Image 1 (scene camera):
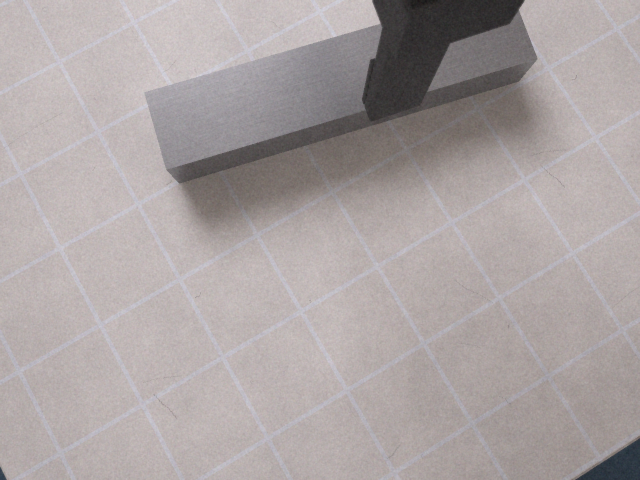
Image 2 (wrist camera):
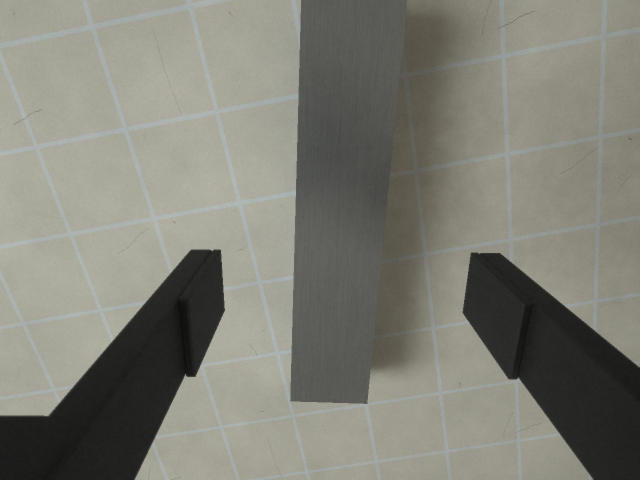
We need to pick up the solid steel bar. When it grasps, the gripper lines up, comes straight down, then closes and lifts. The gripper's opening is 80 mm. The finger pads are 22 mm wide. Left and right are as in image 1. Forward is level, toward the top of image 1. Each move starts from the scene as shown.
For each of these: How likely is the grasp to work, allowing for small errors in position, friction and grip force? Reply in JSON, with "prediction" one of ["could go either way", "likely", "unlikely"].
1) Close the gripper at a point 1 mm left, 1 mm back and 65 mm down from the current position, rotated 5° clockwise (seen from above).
{"prediction": "could go either way"}
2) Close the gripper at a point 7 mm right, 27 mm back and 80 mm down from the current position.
{"prediction": "unlikely"}
